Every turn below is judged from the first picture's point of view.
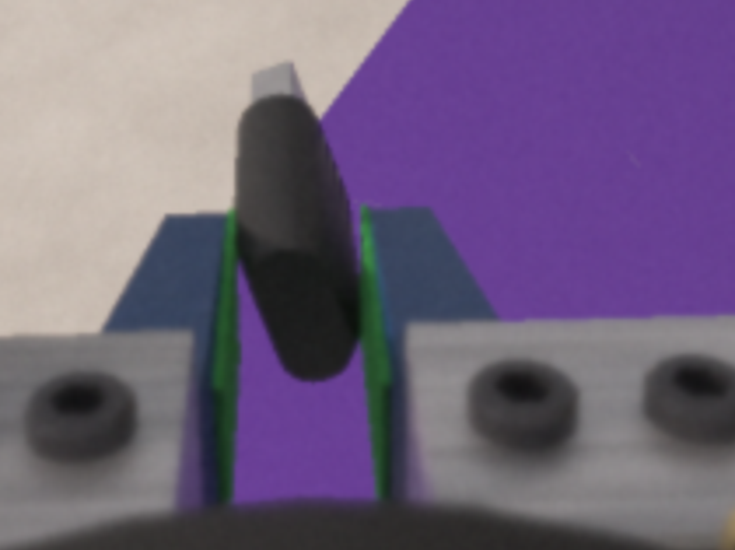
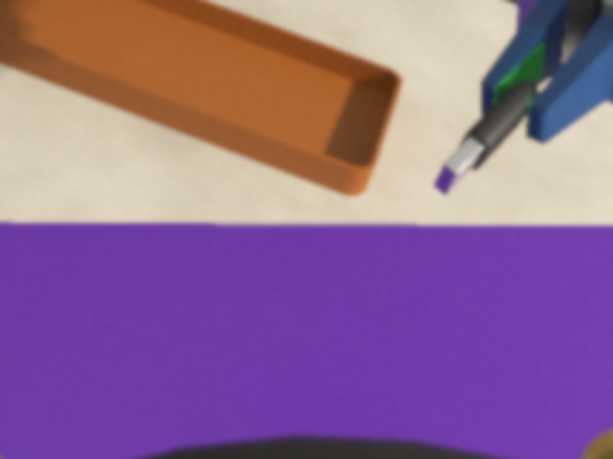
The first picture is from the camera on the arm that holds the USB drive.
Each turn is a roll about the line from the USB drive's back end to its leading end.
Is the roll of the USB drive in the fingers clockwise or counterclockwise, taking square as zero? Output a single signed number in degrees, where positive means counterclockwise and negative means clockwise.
+19
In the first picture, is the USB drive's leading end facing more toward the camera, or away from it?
Away
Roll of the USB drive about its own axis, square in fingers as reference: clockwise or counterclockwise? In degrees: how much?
19° counterclockwise
